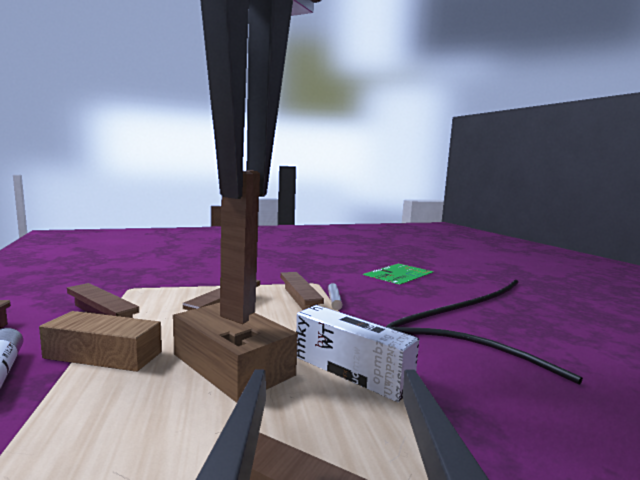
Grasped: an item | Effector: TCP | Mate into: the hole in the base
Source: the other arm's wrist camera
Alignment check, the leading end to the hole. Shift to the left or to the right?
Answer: right
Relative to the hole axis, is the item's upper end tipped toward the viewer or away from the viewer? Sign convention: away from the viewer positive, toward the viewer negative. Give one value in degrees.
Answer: -1
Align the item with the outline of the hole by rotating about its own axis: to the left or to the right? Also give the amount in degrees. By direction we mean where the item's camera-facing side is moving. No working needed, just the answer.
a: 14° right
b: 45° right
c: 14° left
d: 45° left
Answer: c
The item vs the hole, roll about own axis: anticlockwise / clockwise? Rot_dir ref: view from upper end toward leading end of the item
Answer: anticlockwise
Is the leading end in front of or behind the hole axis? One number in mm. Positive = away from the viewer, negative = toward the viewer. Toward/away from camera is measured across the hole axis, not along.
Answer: 4.5
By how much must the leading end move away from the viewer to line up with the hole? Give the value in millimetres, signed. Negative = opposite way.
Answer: -4.5
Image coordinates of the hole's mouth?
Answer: (242, 335)
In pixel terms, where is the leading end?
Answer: (241, 316)
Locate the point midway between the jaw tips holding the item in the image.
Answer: (244, 196)
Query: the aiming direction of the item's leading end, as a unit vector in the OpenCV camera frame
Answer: [-0.07, 0.98, 0.21]
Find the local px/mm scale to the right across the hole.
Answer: 1.7
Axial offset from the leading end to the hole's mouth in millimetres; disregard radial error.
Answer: 10.5 mm
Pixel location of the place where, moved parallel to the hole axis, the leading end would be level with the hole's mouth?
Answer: (241, 332)
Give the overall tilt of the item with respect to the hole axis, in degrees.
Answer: 2
